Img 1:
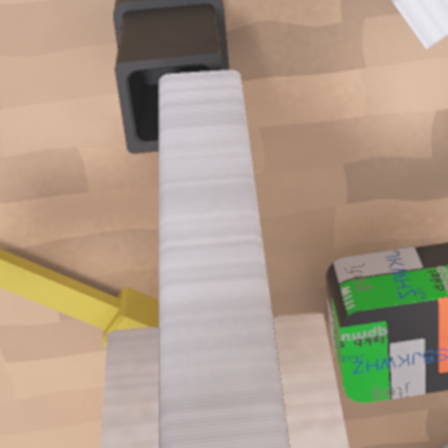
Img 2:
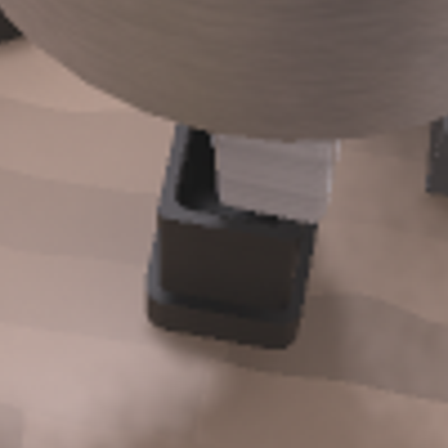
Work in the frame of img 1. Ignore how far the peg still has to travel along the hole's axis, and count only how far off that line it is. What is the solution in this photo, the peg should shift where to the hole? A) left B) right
A
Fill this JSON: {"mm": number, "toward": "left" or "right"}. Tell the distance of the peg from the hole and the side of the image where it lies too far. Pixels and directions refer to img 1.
{"mm": 5, "toward": "right"}
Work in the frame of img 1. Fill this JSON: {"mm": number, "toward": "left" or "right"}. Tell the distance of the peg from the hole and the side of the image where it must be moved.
{"mm": 5, "toward": "left"}
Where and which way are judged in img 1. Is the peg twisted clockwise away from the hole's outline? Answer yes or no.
Yes
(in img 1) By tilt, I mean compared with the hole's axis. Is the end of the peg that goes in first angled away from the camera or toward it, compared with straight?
toward
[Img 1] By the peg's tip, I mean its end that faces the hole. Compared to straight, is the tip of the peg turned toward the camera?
Yes
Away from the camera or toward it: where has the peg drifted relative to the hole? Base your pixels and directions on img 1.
Toward it
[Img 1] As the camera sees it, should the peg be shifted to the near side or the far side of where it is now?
the far side
